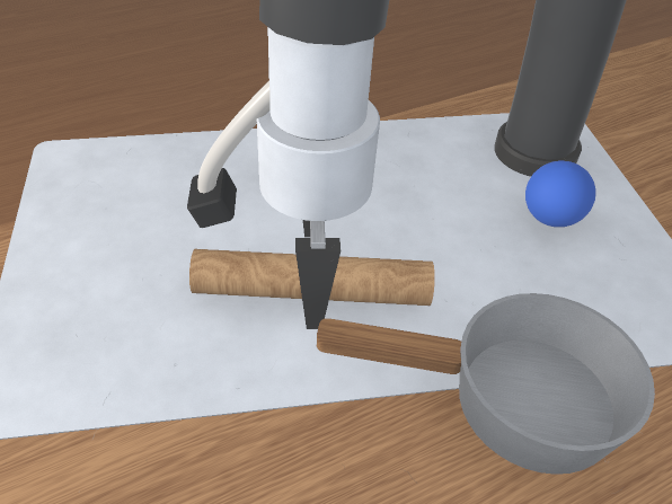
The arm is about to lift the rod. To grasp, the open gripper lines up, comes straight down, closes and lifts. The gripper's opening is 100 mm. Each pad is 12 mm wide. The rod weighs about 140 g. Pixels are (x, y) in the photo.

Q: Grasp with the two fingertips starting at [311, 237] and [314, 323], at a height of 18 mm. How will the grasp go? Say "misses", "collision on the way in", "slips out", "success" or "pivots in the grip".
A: success
